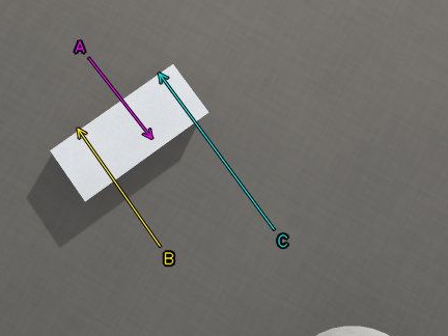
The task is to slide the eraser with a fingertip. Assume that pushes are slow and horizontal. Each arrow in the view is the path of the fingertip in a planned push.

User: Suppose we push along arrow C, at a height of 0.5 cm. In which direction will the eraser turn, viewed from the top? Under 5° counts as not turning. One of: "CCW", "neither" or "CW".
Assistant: CCW
